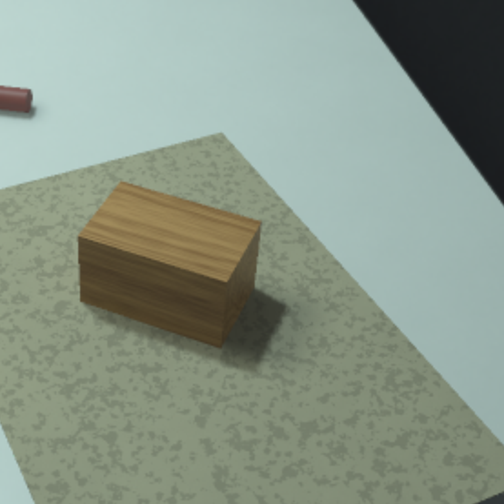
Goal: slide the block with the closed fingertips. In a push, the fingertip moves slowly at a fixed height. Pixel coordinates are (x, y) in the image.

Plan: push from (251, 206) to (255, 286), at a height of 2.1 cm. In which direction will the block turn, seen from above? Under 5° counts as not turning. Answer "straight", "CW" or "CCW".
CW
